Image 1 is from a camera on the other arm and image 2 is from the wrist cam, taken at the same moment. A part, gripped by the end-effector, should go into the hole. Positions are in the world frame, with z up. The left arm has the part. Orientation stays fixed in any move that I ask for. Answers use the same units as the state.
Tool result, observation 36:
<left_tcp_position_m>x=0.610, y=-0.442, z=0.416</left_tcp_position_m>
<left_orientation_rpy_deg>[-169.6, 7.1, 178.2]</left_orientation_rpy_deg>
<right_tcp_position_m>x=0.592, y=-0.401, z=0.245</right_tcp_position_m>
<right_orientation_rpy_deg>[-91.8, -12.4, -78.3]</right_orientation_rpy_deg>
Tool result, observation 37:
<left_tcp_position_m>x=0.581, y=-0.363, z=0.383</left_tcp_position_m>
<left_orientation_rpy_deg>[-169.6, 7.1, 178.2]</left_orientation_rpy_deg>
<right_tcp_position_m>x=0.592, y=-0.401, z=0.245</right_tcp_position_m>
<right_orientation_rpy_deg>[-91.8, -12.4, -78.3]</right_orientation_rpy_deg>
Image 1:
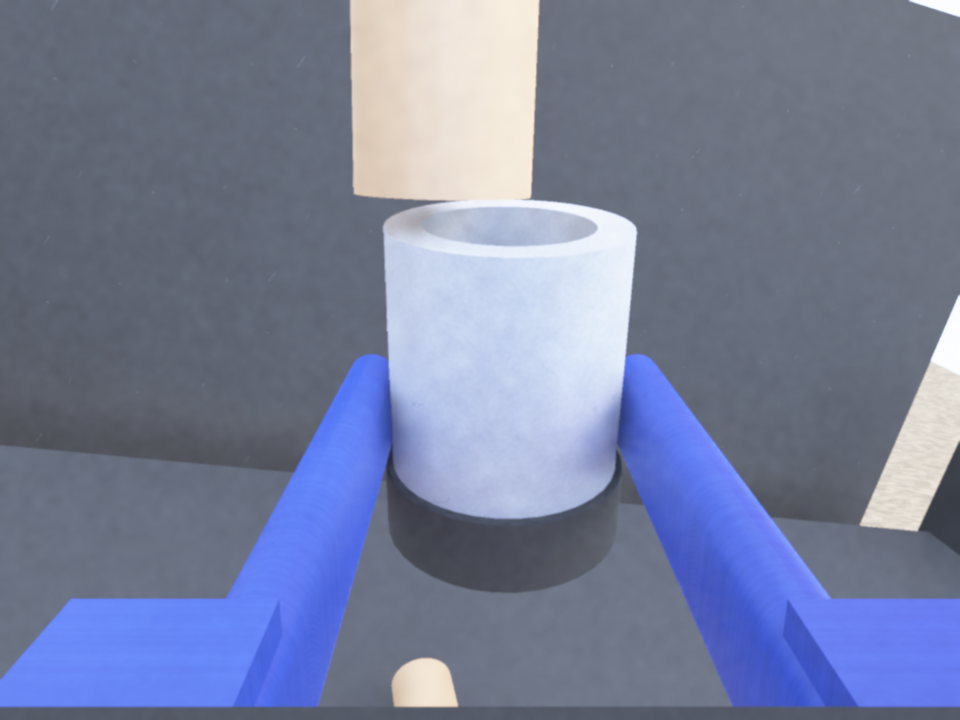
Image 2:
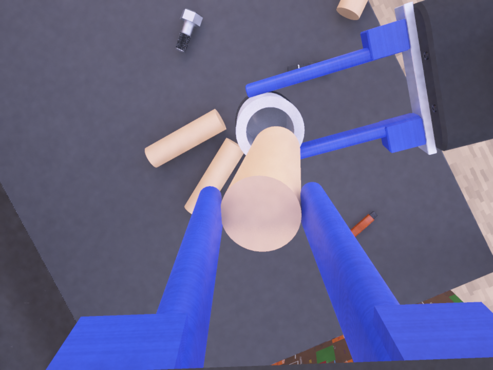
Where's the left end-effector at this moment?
x=0.581, y=-0.363, z=0.383
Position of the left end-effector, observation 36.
x=0.610, y=-0.442, z=0.416
